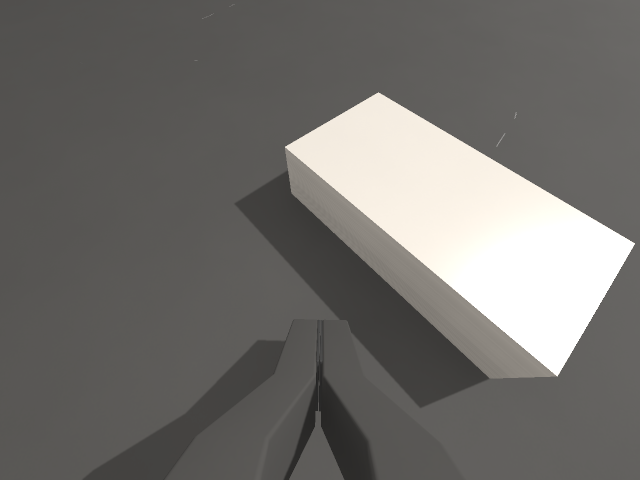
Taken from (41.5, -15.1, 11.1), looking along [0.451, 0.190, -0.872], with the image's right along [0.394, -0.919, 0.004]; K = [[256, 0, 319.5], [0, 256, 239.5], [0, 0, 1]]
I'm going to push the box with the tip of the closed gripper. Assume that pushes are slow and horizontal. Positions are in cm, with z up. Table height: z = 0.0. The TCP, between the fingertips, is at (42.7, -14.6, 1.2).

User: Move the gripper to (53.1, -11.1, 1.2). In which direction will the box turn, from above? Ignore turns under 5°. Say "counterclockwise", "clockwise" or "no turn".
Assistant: clockwise

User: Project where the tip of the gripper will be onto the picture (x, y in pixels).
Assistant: (335, 138)
